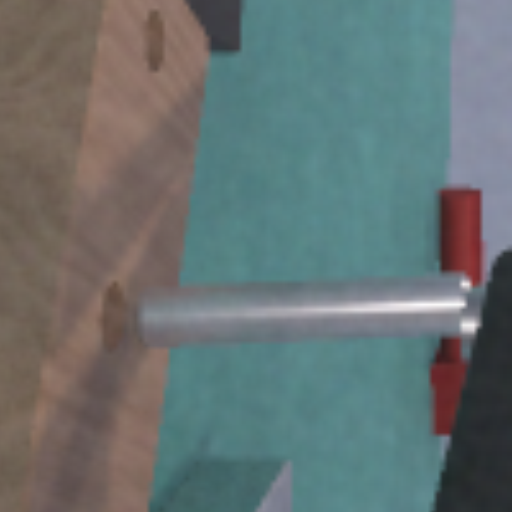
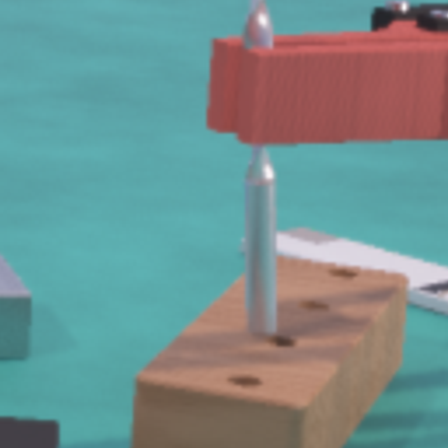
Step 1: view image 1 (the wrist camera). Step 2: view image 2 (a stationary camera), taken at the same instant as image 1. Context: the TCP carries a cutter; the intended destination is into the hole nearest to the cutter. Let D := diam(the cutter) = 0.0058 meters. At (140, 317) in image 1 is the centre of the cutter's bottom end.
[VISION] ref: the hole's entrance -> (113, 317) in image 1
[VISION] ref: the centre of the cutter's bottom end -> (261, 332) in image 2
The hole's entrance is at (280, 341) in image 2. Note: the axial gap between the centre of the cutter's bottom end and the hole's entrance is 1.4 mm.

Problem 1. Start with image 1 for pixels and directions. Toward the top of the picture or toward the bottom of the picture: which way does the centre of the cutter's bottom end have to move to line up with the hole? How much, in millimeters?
0 mm

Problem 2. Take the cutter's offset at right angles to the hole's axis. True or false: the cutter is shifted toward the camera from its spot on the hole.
False

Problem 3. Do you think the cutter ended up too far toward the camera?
No
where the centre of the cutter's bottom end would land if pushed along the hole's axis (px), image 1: (126, 317)
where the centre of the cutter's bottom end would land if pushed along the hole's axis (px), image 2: (261, 339)
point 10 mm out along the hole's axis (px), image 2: (284, 292)
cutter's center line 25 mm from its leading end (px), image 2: (260, 210)
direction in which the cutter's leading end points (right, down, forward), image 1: [-1.00, 0.04, -0.01]

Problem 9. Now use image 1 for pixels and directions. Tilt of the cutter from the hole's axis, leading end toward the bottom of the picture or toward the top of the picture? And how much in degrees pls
3° down

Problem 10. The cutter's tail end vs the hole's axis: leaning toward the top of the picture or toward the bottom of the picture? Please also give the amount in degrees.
3° up
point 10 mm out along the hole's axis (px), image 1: (217, 319)

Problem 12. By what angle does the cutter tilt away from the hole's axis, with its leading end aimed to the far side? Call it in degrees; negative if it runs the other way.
-5

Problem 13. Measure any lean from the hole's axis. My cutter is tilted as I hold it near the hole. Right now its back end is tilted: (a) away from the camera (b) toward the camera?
a

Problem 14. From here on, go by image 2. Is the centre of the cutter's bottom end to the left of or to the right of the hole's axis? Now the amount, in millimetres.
4 mm left
